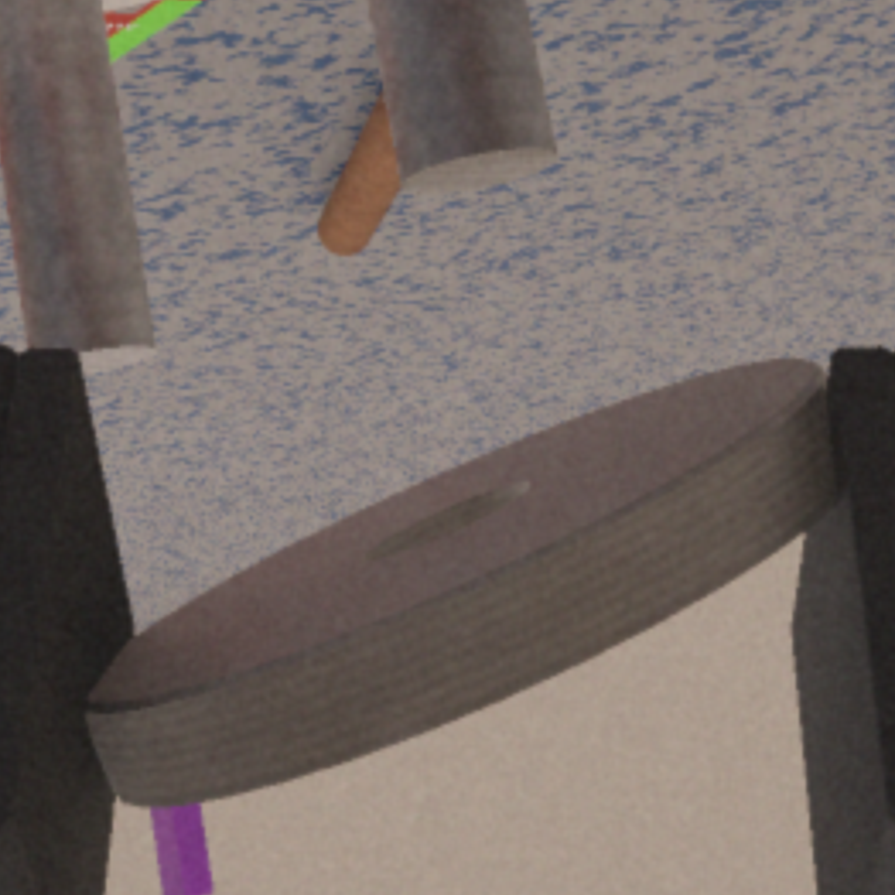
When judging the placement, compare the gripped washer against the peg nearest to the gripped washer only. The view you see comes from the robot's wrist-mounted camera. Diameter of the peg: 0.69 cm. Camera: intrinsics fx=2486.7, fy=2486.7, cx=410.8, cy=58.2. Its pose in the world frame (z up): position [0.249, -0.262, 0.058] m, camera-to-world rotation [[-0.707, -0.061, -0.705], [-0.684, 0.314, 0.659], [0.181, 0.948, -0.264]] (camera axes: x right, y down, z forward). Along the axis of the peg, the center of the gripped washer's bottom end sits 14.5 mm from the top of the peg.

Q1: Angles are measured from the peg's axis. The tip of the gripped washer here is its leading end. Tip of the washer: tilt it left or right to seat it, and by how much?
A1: Right by 13°
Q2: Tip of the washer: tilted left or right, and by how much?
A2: Left by 13°
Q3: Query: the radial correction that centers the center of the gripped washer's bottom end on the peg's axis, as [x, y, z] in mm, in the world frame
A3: [-5.3, -0.5, 0.0]
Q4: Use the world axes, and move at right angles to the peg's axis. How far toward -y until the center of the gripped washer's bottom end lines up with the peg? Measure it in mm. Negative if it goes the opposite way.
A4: 0.5
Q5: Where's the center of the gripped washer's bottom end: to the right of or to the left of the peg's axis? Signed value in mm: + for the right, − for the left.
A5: -4.0
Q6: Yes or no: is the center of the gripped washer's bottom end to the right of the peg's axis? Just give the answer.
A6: No
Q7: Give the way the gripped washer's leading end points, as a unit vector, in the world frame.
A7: [0.31, 0.01, -0.95]
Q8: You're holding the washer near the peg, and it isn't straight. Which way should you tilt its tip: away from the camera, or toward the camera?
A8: away
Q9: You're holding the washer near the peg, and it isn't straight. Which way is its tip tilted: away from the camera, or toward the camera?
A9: toward
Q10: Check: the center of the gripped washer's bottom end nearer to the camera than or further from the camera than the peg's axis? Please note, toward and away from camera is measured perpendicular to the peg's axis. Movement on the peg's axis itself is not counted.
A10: Nearer
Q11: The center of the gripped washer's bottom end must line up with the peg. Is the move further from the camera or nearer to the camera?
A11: Further
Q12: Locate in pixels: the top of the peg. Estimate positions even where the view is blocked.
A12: (479, 172)
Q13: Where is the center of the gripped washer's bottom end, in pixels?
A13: (448, 520)
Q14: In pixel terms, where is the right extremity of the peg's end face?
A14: (558, 157)
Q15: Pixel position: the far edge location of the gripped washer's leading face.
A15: (429, 477)
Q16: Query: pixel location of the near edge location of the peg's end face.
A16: (477, 154)
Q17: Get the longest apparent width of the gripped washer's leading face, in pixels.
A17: 814
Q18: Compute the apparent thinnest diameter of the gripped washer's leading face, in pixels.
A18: 112
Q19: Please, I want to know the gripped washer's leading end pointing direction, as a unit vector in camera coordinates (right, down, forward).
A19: [-0.40, -0.91, 0.04]
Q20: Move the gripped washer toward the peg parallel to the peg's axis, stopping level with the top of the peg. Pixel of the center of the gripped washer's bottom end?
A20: (383, 172)
